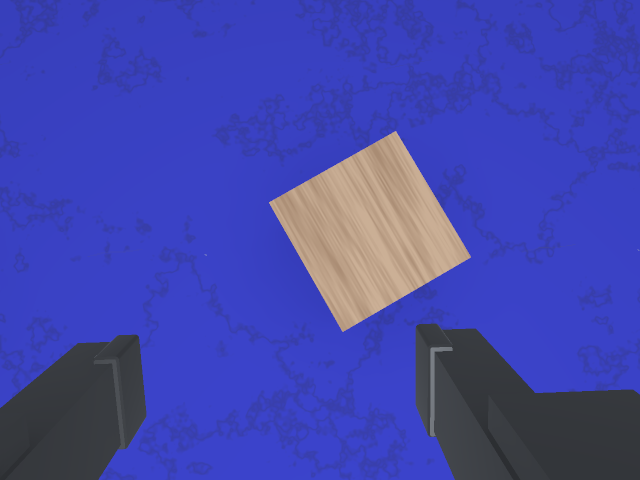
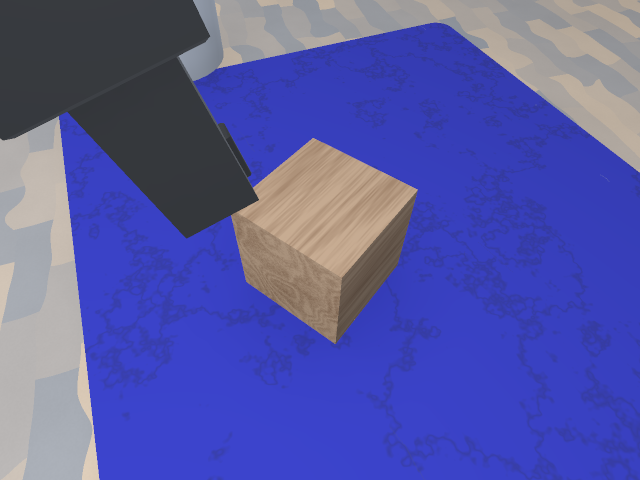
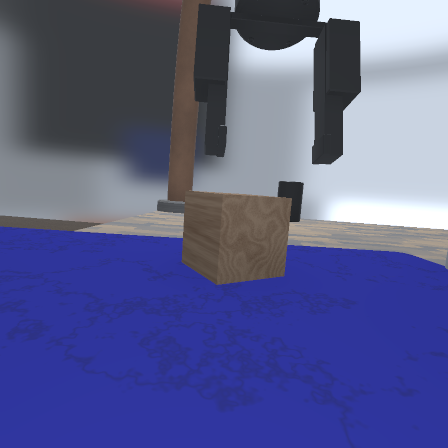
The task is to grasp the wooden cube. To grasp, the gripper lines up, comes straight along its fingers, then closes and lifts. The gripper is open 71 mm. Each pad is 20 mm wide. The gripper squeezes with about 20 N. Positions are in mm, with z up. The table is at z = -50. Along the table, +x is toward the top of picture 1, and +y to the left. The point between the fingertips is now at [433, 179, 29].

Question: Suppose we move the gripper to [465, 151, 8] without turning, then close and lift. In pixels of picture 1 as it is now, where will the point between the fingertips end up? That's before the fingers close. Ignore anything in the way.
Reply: [378, 255]

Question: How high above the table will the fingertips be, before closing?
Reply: 58 mm

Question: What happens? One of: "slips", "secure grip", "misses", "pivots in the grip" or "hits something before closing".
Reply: misses

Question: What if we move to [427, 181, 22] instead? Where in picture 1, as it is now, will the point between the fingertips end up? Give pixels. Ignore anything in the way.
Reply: [274, 389]

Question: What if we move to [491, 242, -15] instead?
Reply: [112, 186]

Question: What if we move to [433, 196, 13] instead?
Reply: [225, 362]

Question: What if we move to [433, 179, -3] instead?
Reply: [286, 356]

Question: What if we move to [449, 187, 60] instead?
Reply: [230, 318]

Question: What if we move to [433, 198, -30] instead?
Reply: [240, 345]

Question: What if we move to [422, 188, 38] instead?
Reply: [240, 425]
